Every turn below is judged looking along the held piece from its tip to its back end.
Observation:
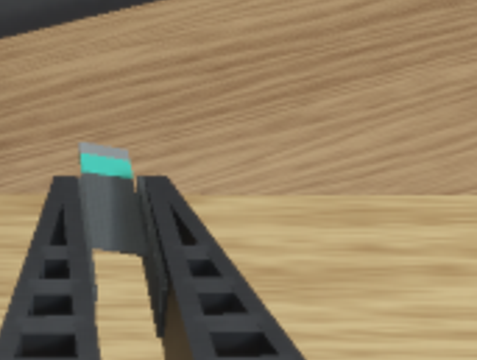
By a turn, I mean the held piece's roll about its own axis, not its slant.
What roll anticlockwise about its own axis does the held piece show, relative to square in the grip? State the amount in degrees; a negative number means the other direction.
12
